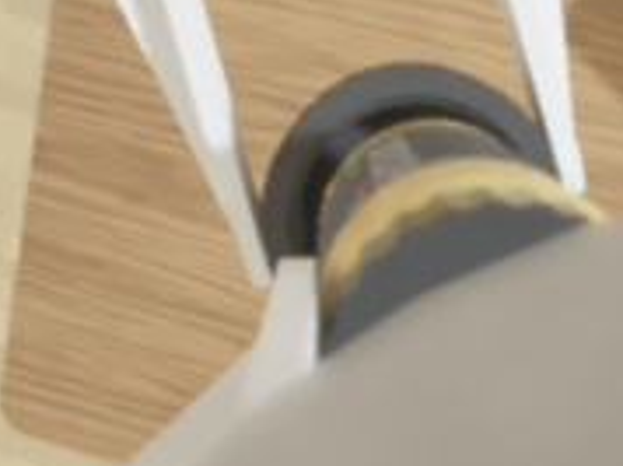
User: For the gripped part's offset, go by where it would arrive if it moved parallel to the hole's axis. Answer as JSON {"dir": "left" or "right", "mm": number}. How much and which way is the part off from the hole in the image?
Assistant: {"dir": "right", "mm": 3.0}
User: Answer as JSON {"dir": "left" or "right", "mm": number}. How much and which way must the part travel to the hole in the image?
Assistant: {"dir": "left", "mm": 3.0}
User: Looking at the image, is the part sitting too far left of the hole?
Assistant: No
